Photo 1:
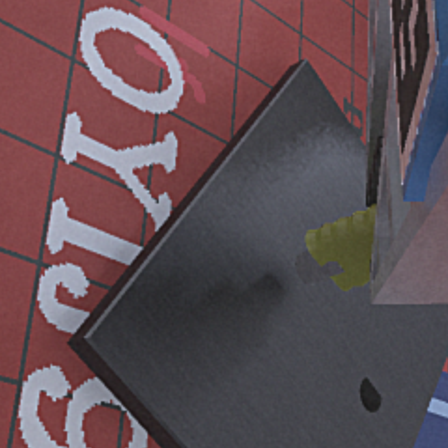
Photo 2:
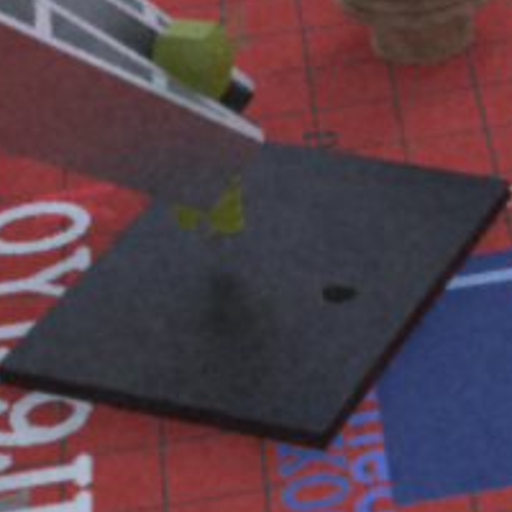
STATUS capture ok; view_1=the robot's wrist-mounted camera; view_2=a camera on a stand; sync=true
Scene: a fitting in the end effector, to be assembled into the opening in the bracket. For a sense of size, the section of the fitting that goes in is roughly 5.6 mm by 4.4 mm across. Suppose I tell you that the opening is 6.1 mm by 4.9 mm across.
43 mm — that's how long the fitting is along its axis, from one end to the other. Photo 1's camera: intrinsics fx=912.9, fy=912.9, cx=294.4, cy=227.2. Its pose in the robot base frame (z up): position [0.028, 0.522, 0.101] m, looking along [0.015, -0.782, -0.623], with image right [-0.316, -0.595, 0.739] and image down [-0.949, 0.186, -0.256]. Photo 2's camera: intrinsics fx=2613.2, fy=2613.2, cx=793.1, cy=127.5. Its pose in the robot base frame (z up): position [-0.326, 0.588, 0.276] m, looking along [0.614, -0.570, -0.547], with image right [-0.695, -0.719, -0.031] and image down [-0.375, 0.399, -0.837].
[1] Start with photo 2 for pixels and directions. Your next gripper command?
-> Swing the fitting's tail end 3.7° left and 4.8° toward the camera, pivoting on its tip. Roll it 7.3° clockwise, as seen from its tail end. Shift the fitting 20 mm right and 17 mm toward the camera. Then guide it straight in.
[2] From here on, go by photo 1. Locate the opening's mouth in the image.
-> [370, 394]
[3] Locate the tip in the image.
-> [305, 269]
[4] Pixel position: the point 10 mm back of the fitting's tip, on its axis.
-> [355, 250]
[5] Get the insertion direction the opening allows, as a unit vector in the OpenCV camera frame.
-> [-0.74, 0.26, 0.62]
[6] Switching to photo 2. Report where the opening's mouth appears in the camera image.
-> [339, 292]
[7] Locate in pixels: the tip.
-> [212, 246]
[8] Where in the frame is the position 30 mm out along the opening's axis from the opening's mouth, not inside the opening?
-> [317, 149]
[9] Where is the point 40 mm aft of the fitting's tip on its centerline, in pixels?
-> [190, 43]
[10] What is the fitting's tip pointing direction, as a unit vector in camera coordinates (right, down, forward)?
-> [-0.01, 0.89, 0.46]
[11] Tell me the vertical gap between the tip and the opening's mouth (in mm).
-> 3 mm
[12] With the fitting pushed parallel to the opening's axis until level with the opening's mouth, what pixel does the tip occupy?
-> [214, 259]
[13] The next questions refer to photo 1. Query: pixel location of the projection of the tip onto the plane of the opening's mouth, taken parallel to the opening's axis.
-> [292, 273]
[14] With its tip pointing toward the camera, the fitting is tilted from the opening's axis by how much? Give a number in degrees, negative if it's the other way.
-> 5.2
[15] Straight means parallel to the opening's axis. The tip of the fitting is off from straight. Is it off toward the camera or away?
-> toward
